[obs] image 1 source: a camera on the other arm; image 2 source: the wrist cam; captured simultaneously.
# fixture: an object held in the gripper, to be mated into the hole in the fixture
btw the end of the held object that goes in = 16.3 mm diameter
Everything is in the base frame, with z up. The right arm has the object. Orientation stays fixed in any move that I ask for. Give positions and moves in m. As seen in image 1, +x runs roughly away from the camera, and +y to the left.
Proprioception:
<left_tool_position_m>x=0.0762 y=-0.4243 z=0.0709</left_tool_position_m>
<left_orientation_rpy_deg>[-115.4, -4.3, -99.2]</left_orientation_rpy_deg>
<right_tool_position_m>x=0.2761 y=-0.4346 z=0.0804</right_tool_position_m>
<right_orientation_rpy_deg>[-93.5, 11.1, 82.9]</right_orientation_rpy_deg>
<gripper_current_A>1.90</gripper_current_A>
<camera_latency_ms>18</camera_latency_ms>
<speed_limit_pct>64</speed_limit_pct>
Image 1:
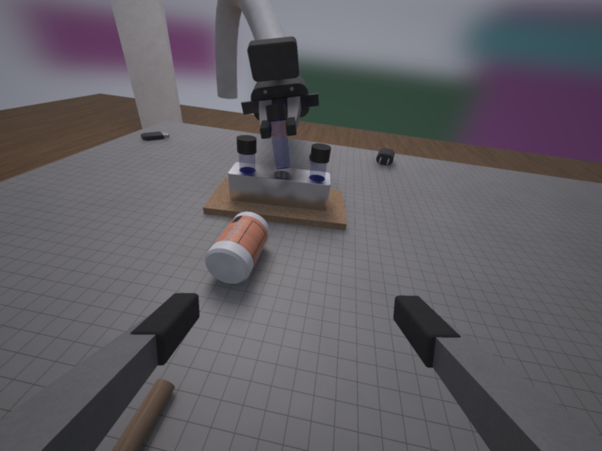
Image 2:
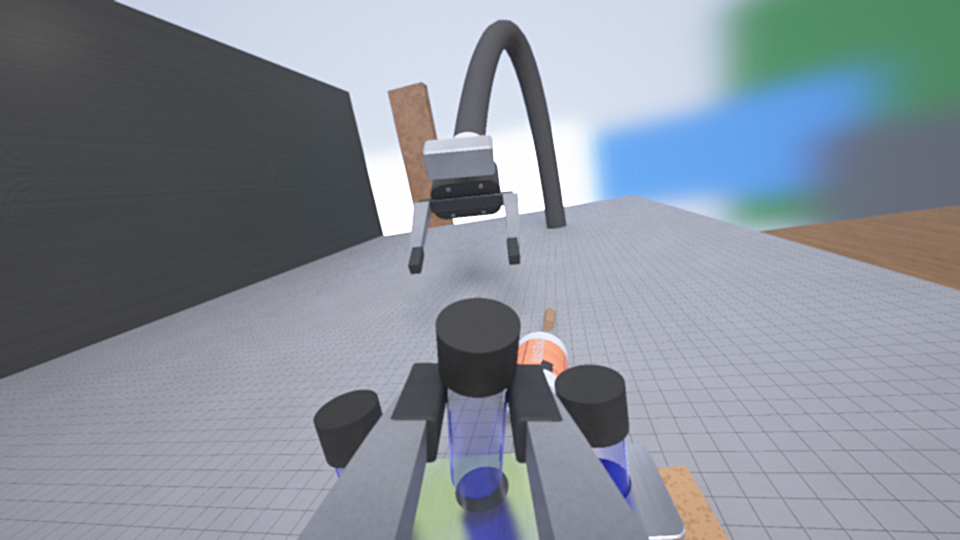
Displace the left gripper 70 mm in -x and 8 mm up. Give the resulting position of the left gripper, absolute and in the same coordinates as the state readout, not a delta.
x=0.0062 y=-0.4243 z=0.0789
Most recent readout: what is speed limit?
64%
